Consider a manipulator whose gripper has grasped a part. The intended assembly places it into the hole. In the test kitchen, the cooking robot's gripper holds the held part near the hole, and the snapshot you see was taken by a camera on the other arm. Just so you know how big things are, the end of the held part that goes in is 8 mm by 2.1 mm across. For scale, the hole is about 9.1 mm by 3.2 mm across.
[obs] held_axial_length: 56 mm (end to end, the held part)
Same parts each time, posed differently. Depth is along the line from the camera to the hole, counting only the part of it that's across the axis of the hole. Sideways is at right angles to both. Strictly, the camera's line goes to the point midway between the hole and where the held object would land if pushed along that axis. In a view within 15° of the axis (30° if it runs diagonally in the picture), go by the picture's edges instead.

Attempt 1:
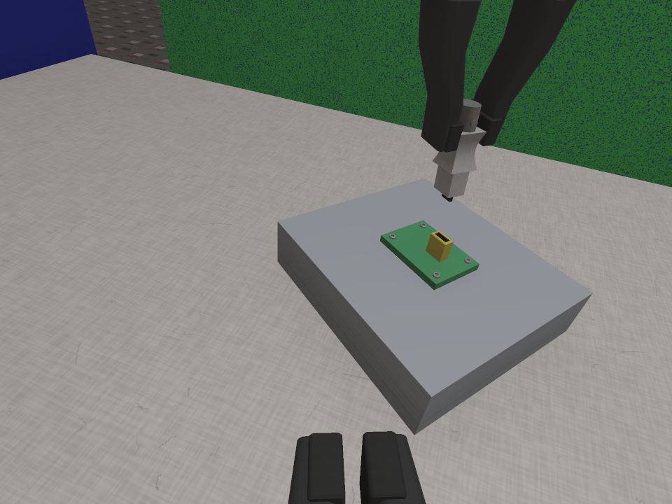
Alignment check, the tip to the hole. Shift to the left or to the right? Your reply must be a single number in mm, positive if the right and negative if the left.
+4.4
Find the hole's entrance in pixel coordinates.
(442, 237)

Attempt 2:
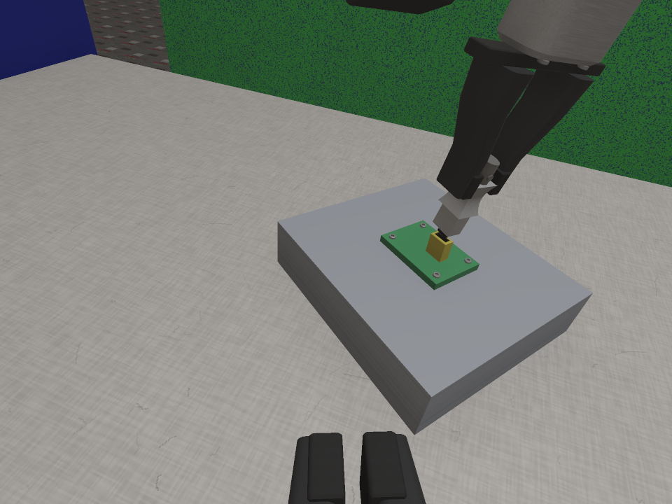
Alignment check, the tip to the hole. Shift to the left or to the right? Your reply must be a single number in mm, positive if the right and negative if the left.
+0.5
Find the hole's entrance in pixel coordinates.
(442, 237)

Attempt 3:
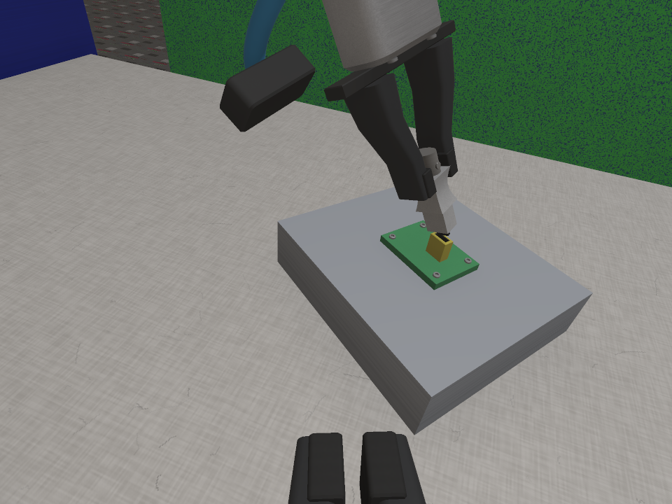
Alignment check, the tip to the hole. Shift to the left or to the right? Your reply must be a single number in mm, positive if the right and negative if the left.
-0.4
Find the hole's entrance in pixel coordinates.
(442, 237)

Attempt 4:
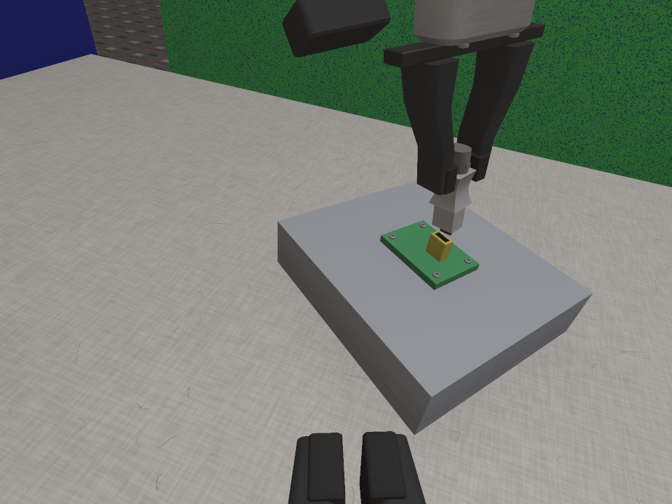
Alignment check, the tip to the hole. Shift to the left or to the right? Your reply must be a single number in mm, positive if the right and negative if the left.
-1.4
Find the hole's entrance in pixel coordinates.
(442, 237)

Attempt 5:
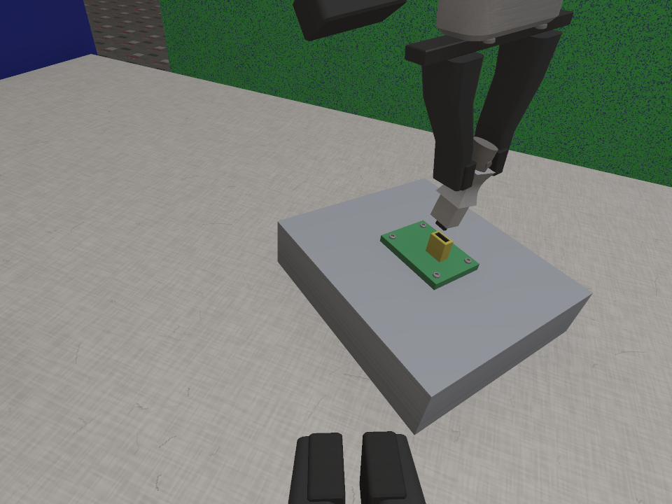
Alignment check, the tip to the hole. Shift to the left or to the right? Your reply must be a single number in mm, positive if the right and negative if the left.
+2.8
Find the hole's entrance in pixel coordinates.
(442, 237)

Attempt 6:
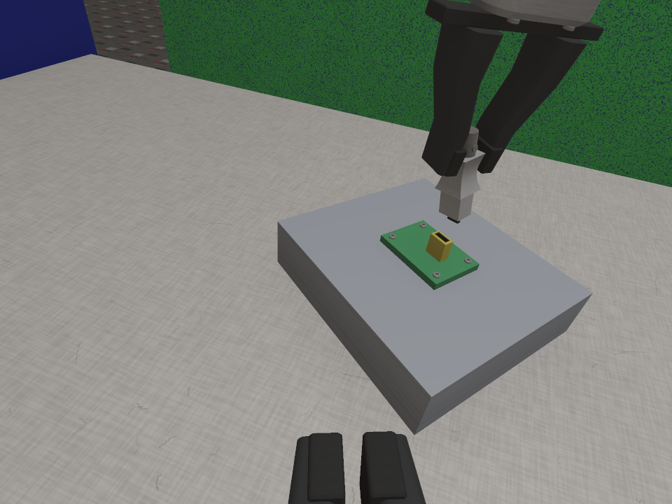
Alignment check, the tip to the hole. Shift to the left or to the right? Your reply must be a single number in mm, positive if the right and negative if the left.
-3.4
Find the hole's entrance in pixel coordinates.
(442, 237)

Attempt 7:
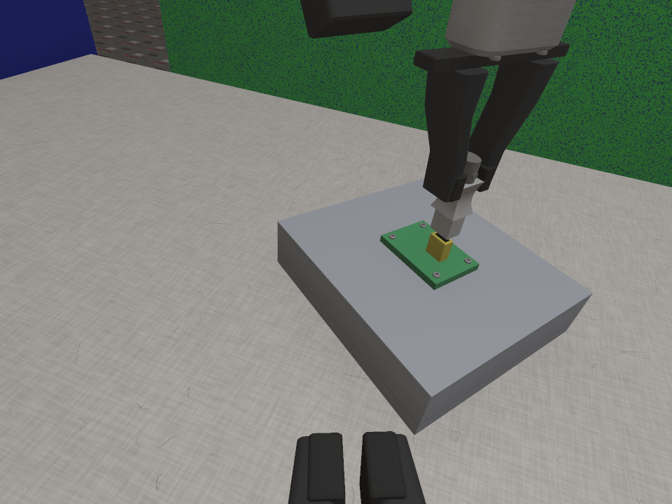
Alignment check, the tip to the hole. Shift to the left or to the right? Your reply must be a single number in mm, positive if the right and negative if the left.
-0.2
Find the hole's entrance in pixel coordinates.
(442, 237)

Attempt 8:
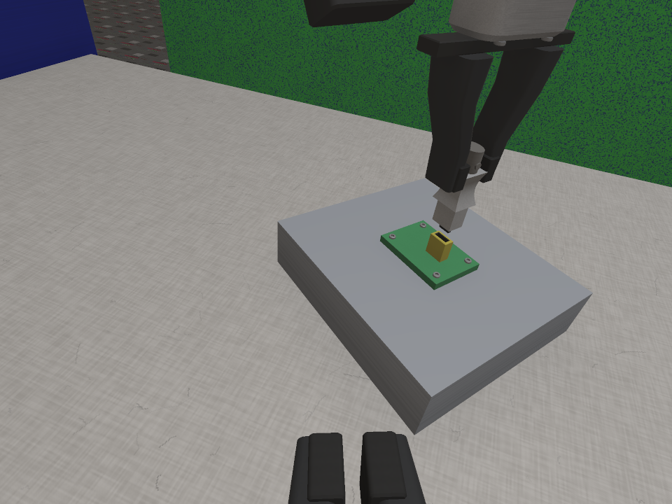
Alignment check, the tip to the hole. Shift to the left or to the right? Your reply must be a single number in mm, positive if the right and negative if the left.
0.0
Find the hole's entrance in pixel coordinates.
(442, 237)
